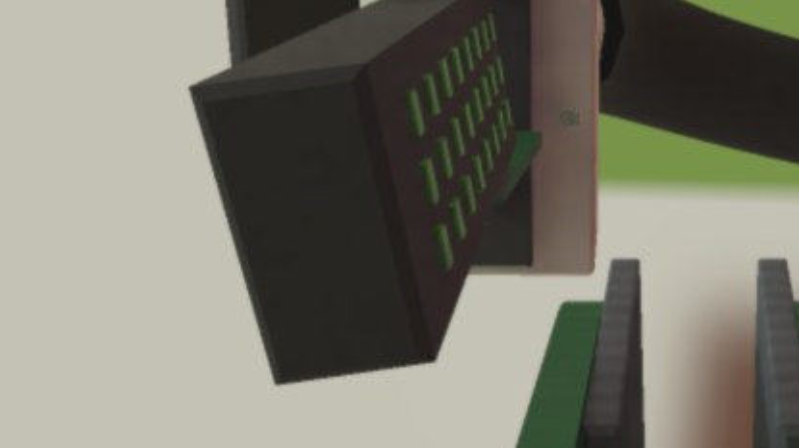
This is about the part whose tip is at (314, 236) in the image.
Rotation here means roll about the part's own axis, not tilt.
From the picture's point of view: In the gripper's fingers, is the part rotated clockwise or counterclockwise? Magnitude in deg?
Counterclockwise, 9 degrees
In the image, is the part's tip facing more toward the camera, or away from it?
Toward
